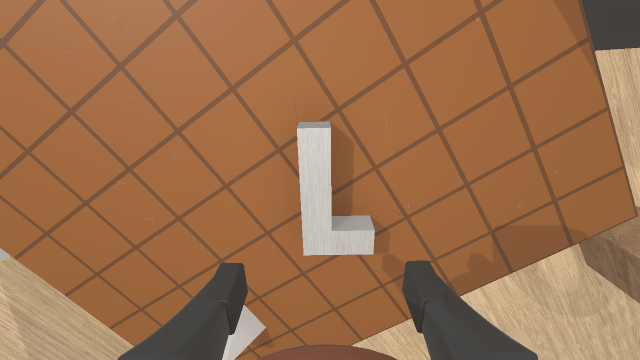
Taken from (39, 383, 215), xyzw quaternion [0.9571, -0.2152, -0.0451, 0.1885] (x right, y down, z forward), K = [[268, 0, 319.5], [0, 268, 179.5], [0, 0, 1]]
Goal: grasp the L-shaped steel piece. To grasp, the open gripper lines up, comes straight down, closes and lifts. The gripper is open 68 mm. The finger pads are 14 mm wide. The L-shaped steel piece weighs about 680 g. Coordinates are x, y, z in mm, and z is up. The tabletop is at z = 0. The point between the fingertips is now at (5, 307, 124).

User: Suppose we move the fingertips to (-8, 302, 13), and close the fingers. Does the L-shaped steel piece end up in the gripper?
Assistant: Yes

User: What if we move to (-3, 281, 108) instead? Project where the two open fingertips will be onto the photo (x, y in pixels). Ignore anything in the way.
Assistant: (265, 297) and (395, 295)

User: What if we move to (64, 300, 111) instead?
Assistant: (373, 224) and (525, 222)
